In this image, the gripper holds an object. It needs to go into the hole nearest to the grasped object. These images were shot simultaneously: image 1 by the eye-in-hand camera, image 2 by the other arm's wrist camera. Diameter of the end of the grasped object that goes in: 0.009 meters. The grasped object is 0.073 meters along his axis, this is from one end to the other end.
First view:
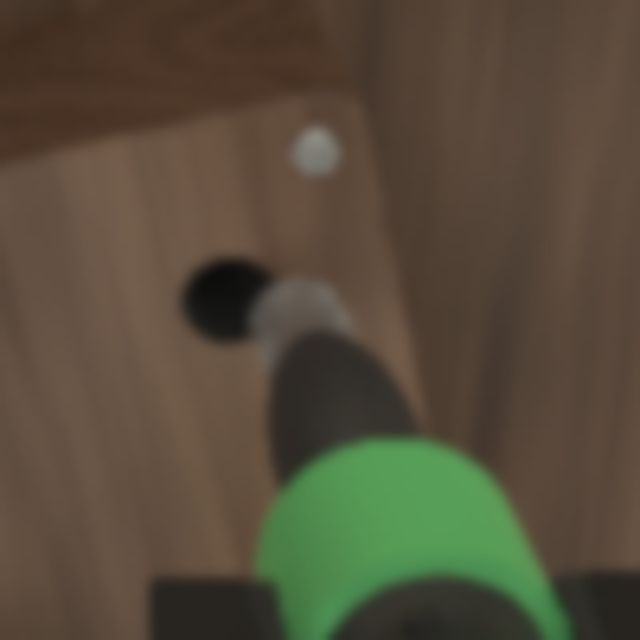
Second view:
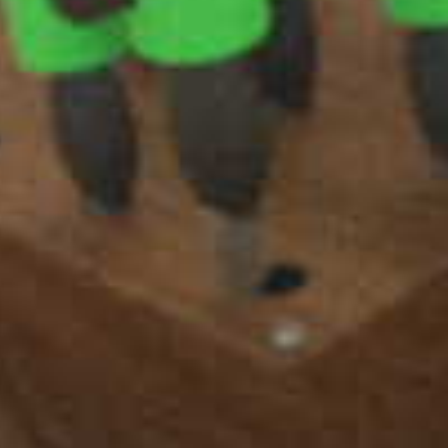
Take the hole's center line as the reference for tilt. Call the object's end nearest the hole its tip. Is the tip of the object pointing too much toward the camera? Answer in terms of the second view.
No
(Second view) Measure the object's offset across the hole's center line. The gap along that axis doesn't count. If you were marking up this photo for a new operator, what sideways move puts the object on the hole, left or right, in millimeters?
Right, 5.5 mm
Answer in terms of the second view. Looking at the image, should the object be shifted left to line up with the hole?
No
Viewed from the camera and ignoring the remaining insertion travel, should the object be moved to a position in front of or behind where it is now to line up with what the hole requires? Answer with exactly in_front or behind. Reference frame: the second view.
behind
